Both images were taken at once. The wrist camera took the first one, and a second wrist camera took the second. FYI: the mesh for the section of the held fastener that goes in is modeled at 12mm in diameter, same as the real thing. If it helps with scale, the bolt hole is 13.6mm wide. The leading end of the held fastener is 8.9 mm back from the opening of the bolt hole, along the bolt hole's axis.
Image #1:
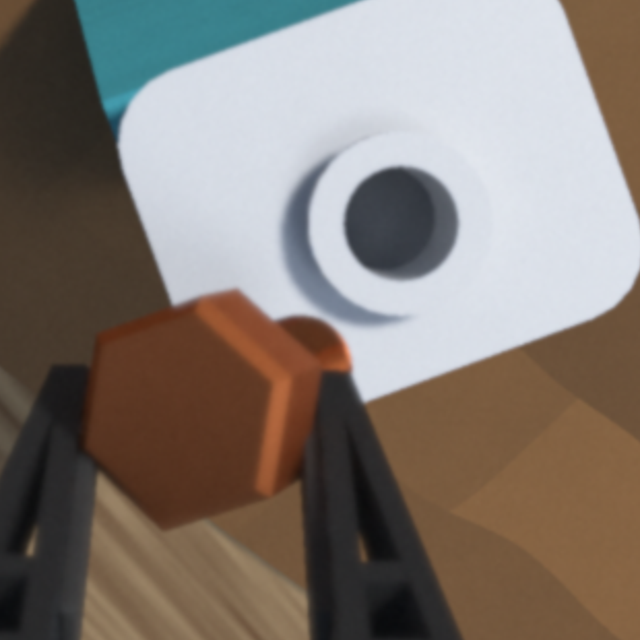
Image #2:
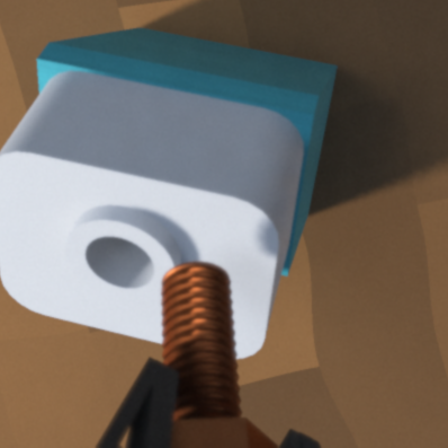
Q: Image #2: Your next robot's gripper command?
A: Swing the held fastener's back end 19° left and 3° toward the camera, pivoting on its leading end. Move the held fastener 13.6 mm left and 14.1 mm away from the camera. Then slide it straight in.
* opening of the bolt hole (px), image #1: (401, 223)
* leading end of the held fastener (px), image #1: (303, 366)
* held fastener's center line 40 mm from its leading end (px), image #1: (179, 415)
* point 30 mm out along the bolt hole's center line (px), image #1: (437, 235)
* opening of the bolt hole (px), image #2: (119, 262)
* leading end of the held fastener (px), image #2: (195, 280)
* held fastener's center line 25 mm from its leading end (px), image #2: (203, 421)
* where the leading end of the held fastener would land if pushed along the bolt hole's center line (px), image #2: (208, 243)
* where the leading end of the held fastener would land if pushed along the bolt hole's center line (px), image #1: (298, 356)
